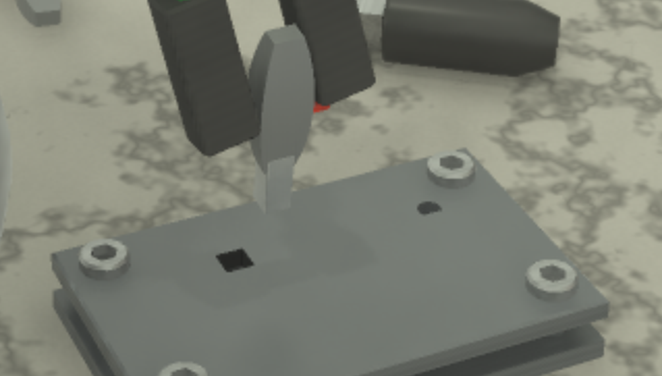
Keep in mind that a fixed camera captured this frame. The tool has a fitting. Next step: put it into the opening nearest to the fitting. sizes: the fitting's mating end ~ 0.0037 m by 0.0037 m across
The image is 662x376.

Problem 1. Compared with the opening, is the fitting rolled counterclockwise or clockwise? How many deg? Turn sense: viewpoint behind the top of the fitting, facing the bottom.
Unclear from this view: probably between 22° clockwise and 6° counterclockwise. I'd look again from closer, or from another side.
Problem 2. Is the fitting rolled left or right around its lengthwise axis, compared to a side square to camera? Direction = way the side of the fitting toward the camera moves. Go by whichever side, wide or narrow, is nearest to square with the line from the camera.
Right
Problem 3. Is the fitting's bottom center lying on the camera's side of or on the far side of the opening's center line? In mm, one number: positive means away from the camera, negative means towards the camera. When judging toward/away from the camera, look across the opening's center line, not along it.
-3.0
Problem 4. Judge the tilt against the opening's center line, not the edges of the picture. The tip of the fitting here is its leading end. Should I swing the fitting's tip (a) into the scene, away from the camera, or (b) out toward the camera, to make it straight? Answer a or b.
b
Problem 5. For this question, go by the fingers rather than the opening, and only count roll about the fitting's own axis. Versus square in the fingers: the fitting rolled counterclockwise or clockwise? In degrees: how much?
Unclear from this view: probably between 21° clockwise and 7° counterclockwise. A closer look or another angle would help.
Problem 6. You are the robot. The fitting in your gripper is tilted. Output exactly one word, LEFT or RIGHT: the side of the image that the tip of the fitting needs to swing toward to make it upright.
RIGHT
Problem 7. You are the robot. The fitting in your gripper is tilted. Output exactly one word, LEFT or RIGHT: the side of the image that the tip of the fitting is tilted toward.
LEFT
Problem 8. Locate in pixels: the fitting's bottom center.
[271, 202]
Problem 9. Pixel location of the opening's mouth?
[234, 260]
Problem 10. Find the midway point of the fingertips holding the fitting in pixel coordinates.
[282, 112]
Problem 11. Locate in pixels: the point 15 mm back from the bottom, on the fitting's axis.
[278, 113]
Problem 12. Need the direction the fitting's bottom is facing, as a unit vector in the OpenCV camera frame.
[-0.05, 0.80, 0.60]
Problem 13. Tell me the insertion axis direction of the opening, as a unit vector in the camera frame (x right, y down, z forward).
[-0.01, 0.86, 0.50]
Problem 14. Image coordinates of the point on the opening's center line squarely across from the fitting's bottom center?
[235, 188]
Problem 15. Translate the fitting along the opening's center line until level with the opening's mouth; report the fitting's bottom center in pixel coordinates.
[270, 275]
